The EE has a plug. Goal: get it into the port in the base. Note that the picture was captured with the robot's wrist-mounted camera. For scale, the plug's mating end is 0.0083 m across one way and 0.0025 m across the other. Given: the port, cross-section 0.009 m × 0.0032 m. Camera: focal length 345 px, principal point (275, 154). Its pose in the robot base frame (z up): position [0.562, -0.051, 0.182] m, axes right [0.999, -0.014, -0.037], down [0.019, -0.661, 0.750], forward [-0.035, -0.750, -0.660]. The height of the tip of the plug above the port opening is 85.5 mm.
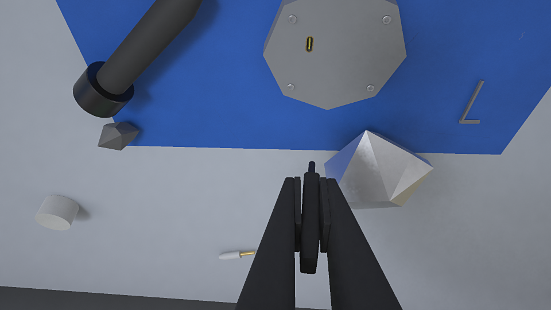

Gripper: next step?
Swing the plug's rear end 2.7° right and 7.2° farther from the camera, pivoting on its leading end. Shift the plug 1.8 mm right and 2.0 mm closer to the camera. Then push it straight in.

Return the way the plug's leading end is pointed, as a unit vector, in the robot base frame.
[0.06, -0.12, -0.99]

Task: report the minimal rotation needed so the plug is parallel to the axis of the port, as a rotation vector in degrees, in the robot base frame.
[7, 3, 0]

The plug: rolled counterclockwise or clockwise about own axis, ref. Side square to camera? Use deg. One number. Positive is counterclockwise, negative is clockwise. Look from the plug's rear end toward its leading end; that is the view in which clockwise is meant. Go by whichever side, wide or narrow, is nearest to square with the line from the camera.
-2.6

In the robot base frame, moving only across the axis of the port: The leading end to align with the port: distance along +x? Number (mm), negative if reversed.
1.6
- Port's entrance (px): (309, 44)
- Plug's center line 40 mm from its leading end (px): (308, 260)
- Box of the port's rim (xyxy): [306, 36, 312, 51]
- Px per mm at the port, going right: 1.8
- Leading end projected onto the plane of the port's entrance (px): (306, 47)
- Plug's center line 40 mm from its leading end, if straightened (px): (315, 268)
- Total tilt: 7.7°
